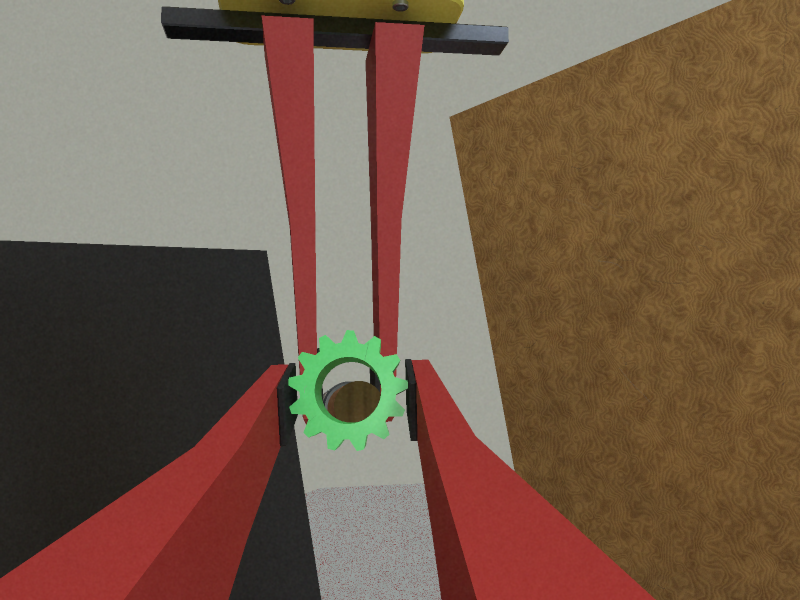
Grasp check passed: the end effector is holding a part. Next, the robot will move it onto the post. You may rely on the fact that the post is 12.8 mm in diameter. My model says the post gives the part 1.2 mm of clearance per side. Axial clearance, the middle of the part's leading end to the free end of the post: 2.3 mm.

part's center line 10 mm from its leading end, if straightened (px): [355, 390]
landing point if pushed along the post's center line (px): [350, 392]
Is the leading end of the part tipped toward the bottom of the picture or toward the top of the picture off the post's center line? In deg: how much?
1° up
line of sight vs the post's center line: 6°
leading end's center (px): [351, 392]
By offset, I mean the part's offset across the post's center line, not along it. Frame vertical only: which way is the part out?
Toward the top
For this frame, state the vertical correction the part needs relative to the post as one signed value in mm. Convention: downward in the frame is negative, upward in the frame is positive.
-3.4 mm
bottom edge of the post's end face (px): [358, 431]
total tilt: 8°
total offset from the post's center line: 4.0 mm
